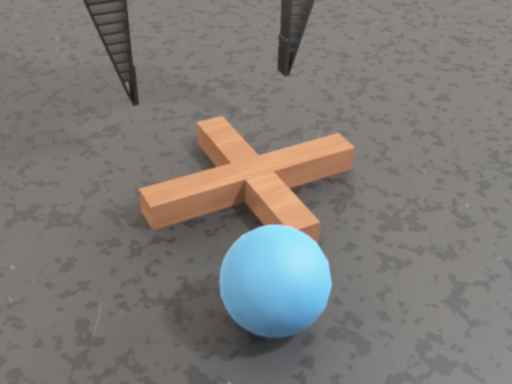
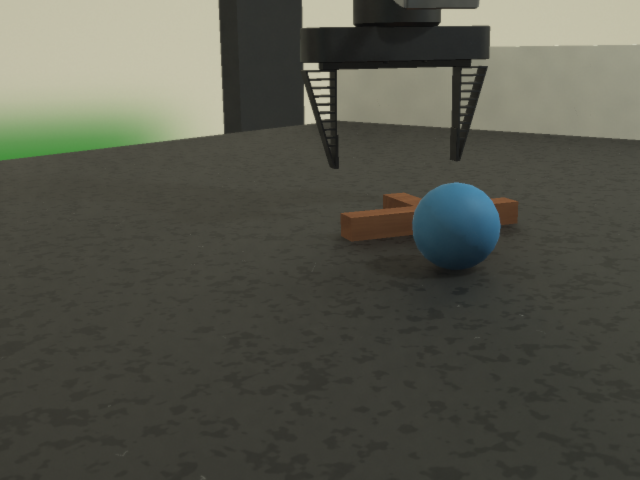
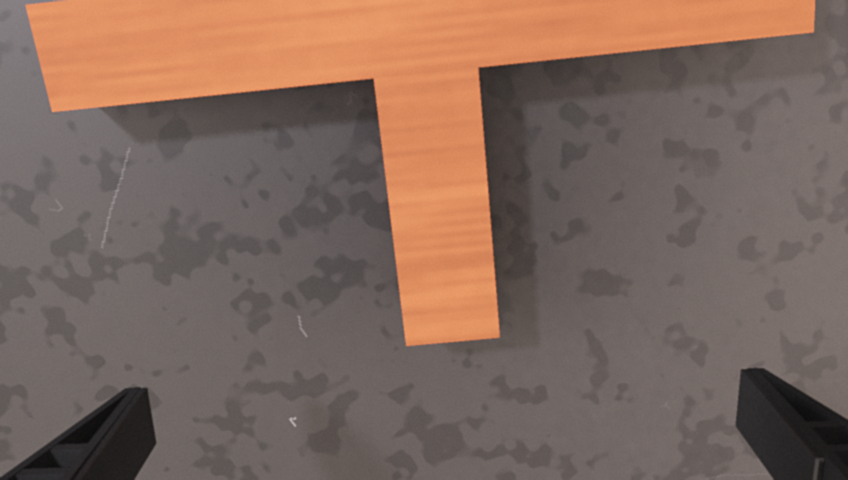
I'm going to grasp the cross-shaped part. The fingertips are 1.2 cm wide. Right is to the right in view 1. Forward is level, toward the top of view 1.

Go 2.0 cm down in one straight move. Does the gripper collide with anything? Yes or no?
No
